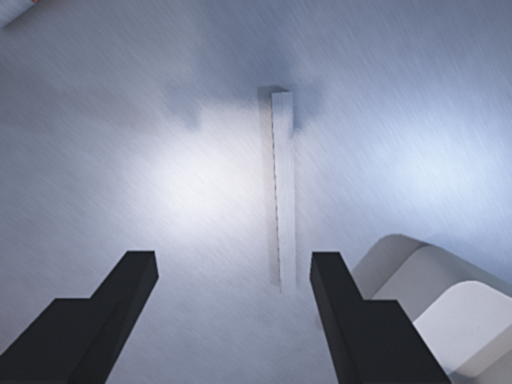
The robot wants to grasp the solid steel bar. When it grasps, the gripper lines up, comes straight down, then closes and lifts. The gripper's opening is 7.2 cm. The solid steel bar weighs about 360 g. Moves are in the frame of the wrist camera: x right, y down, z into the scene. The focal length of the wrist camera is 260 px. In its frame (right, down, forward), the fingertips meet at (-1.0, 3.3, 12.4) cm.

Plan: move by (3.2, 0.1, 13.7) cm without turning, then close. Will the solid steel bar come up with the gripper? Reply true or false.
true

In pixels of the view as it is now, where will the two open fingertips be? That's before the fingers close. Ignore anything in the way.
(241, 226) and (313, 226)

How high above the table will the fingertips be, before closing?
0.7 cm

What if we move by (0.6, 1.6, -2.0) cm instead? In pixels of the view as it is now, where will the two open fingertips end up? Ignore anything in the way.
(155, 315) and (336, 316)

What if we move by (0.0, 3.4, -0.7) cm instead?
(152, 342) and (312, 343)

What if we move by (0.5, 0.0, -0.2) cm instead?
(167, 262) and (320, 263)

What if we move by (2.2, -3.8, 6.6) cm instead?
(222, 186) and (321, 186)
